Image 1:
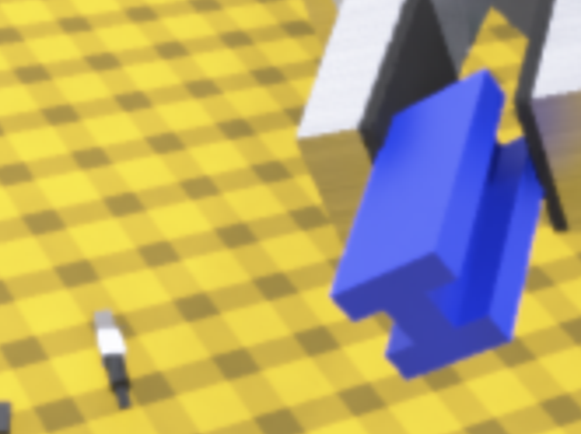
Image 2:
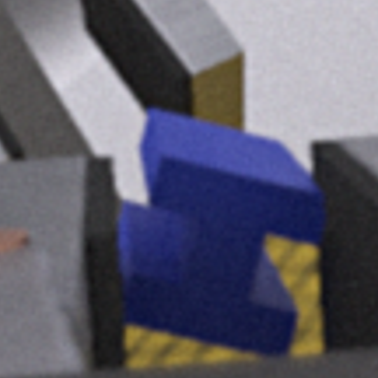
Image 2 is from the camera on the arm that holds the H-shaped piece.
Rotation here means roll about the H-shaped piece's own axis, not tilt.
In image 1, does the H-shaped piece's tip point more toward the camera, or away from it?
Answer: toward

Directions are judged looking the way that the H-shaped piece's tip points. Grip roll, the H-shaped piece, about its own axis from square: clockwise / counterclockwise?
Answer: clockwise
